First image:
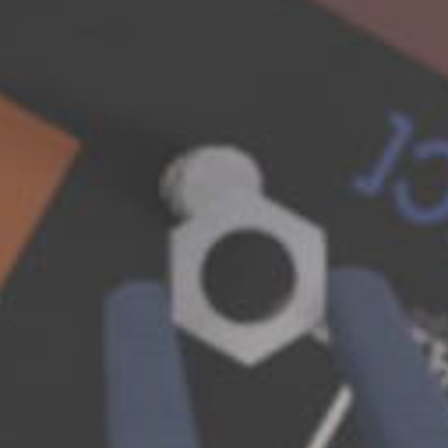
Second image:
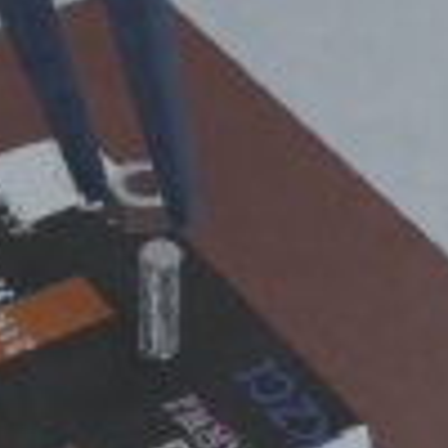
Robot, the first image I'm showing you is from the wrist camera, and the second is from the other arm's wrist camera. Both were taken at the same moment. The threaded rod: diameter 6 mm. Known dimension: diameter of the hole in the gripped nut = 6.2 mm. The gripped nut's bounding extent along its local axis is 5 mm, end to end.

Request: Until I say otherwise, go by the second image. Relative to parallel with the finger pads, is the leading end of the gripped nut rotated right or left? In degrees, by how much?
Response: Can't tell exactly from this view: somewhere between 23° left and 8° right. A closer look or another angle would help.

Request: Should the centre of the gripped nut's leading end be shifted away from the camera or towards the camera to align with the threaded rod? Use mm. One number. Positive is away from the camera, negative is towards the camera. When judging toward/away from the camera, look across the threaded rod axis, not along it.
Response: +5.2

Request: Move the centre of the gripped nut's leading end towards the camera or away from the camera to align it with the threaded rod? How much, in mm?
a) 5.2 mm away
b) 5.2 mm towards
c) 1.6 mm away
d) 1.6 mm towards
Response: a
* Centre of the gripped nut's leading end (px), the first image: (238, 276)
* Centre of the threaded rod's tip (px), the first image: (220, 187)
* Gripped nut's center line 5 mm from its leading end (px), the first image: (248, 276)
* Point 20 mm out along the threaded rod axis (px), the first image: (250, 189)
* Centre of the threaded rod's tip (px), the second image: (160, 252)
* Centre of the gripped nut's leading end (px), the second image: (142, 213)
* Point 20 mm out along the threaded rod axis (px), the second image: (162, 142)
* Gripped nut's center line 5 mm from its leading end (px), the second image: (145, 184)
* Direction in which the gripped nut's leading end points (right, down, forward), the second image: [-0.01, 0.70, 0.71]
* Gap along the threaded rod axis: 11.6 mm
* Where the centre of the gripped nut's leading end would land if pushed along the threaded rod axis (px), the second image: (141, 275)
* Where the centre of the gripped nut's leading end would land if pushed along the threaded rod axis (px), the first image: (222, 269)
